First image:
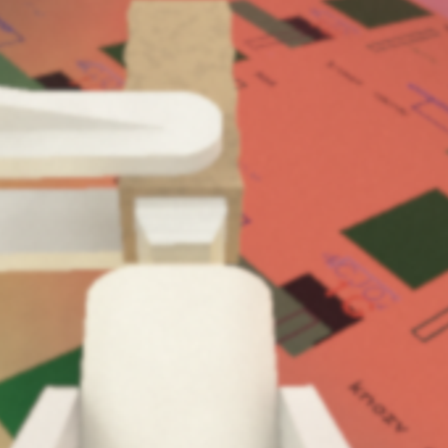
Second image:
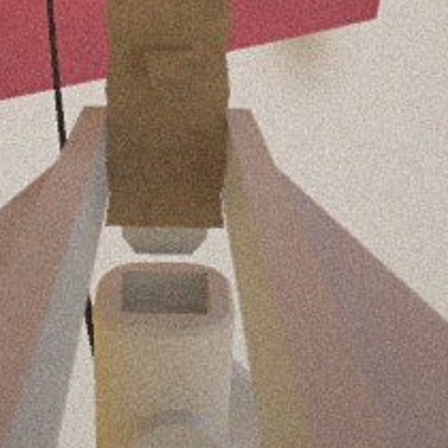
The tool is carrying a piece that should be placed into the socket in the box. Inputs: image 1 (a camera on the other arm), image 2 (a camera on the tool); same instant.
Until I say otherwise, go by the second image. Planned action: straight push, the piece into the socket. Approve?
Yes. It's lined up and straight, so slide it straight in.
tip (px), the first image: [180, 262]
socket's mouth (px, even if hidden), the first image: [182, 311]
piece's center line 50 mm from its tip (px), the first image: [179, 36]
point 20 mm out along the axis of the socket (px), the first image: [181, 199]
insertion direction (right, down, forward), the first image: [-0.01, 0.78, -0.62]
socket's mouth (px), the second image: [164, 291]
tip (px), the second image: [164, 243]
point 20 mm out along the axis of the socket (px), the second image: [167, 173]
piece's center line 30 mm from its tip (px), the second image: [168, 50]
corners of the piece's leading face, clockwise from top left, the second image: [138, 231], [190, 232], [191, 255], [136, 254]
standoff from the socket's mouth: 8.5 mm
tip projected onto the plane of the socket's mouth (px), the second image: [163, 291]
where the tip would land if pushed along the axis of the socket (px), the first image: [181, 312]
